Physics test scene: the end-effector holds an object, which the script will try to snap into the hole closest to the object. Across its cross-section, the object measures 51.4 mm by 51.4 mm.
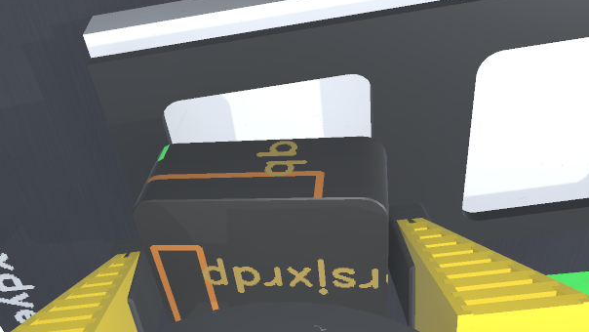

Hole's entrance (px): (276, 174)
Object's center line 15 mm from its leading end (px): (270, 271)
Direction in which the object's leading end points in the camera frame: [0.17, -0.65, 0.74]

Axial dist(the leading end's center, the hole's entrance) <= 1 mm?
No
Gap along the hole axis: 19 mm
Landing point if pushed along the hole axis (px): (274, 181)

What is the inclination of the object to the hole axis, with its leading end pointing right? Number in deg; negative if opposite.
10

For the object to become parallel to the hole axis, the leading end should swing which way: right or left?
Left

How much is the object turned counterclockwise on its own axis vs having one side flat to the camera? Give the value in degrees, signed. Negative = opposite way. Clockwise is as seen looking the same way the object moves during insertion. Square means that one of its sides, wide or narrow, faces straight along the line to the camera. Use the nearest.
14

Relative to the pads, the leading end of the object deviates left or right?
Right

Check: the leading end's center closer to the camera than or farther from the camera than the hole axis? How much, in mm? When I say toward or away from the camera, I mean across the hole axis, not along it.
2 mm farther

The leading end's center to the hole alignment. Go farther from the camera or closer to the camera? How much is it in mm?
2 mm closer
